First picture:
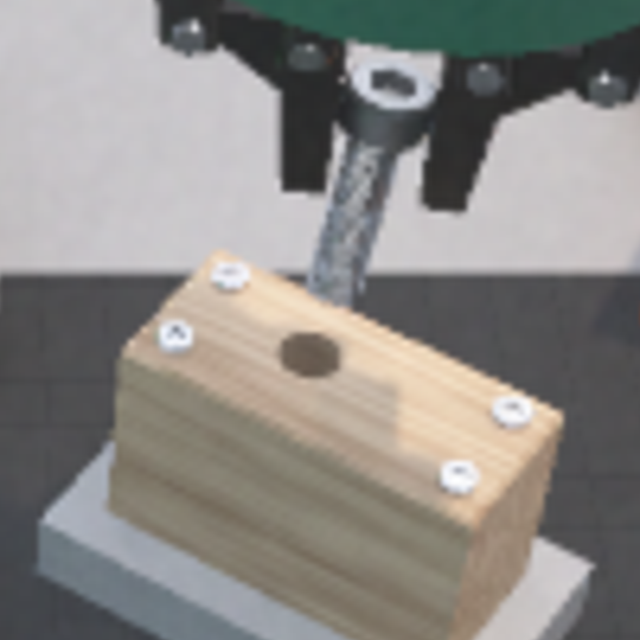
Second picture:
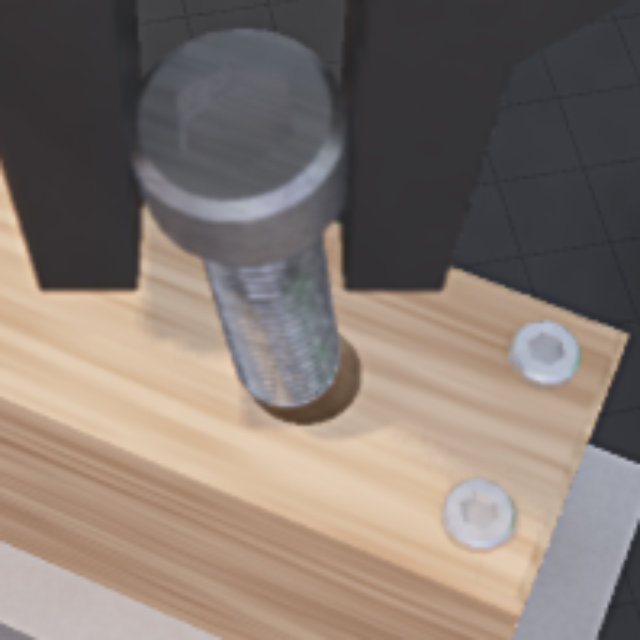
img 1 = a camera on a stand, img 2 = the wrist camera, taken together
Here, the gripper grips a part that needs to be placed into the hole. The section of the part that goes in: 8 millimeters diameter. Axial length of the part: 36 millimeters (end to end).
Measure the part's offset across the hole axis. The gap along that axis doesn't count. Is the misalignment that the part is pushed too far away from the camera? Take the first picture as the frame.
Yes
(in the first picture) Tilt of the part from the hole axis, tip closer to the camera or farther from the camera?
closer
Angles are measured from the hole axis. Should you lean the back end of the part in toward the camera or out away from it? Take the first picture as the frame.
toward
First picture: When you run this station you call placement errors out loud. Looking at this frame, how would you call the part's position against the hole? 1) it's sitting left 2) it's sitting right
2
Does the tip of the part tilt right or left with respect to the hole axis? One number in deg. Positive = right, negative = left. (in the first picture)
-6.0
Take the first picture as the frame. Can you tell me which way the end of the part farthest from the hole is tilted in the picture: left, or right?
Right
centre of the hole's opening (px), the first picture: (310, 355)
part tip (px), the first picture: (332, 288)
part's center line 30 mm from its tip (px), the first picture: (382, 119)
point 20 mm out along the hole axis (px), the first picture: (325, 254)
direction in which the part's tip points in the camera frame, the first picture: [-0.10, 0.69, 0.71]
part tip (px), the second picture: (287, 359)
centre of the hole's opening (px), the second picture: (303, 372)
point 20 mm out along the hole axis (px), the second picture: (312, 239)
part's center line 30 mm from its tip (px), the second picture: (244, 165)
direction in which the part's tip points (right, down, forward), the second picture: [0.10, 0.45, 0.89]
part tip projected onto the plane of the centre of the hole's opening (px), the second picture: (284, 417)
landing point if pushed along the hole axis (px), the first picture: (324, 337)
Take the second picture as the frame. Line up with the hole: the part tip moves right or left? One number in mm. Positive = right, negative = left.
1
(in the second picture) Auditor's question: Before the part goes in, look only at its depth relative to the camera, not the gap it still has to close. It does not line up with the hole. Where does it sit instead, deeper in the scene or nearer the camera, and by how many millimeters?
Nearer the camera, 4 mm
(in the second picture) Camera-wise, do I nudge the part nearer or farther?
farther
